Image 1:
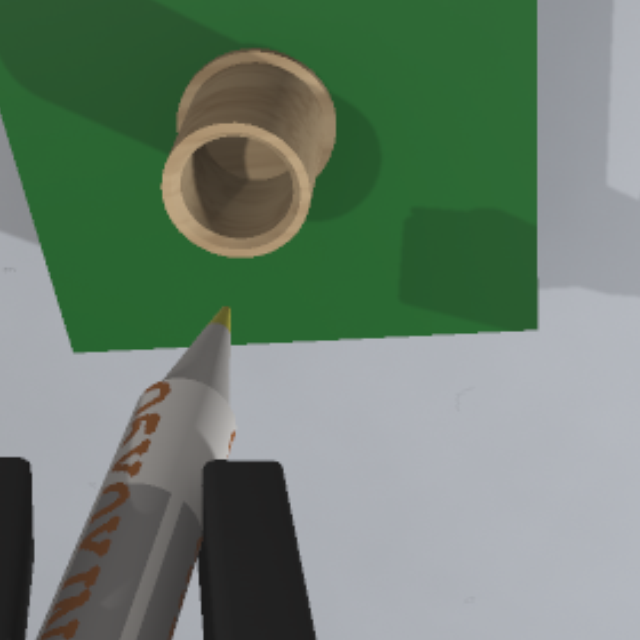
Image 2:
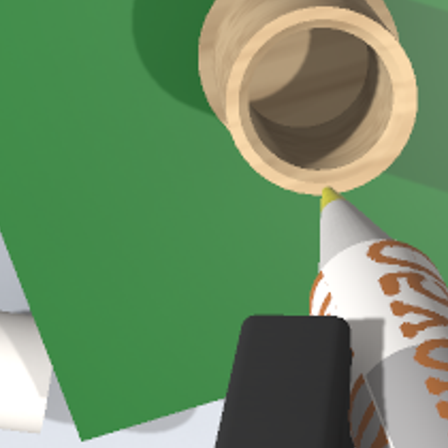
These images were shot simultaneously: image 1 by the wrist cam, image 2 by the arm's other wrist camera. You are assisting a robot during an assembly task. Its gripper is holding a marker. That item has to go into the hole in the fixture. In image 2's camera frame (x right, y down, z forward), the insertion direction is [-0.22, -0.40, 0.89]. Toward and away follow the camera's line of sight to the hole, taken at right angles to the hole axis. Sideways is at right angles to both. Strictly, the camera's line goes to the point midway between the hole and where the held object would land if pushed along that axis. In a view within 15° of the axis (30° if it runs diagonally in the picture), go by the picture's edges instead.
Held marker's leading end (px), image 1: [226, 310]
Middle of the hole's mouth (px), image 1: [235, 193]
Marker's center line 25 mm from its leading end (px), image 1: [193, 399]
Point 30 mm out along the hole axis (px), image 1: [205, 285]
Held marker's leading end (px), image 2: [327, 191]
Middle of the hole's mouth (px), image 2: [322, 102]
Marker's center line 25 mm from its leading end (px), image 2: [367, 280]
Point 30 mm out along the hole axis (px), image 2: [356, 167]
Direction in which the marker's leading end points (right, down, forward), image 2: [-0.24, -0.46, 0.85]
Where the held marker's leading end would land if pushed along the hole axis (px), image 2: [291, 109]
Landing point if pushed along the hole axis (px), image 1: [260, 192]
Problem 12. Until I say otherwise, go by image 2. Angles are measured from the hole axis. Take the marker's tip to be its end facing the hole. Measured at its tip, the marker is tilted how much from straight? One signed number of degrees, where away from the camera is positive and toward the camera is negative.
-4°
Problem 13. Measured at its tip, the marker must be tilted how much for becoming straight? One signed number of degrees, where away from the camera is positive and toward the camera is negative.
+4°
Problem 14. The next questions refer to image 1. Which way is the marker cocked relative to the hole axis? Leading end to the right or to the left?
Right
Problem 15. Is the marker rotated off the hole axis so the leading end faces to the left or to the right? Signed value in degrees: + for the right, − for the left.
+2
